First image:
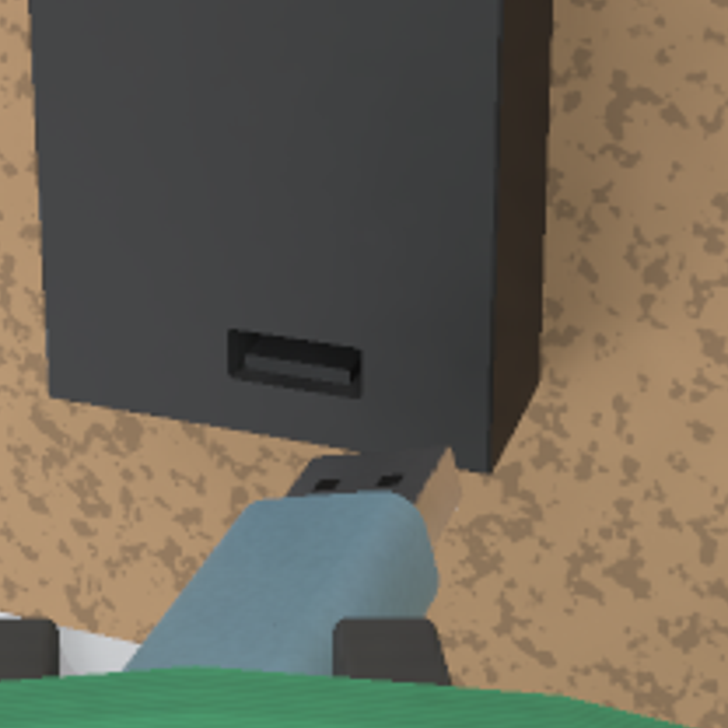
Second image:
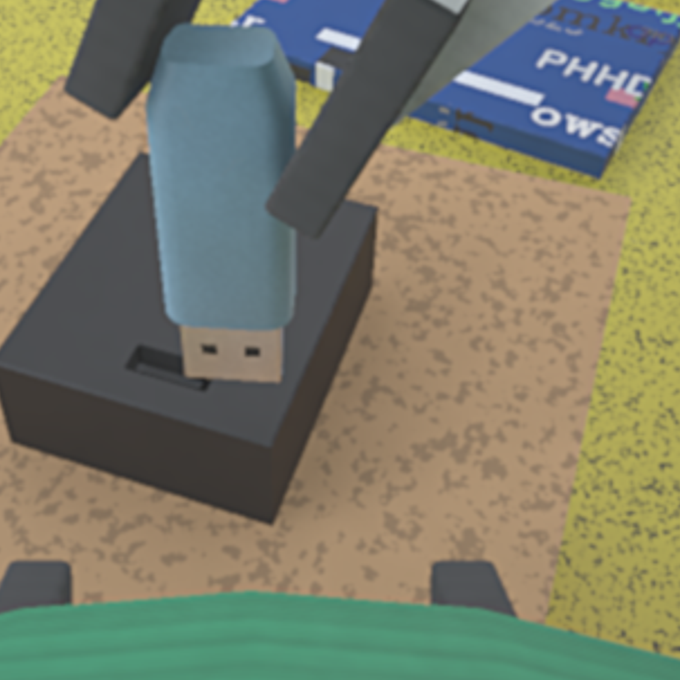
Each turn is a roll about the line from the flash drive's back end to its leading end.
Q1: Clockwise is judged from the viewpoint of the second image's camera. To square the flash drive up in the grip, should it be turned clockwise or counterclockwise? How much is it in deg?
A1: clockwise, 17°
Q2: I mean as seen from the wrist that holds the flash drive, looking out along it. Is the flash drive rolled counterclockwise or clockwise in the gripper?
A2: counterclockwise
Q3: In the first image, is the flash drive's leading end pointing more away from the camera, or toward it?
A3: away
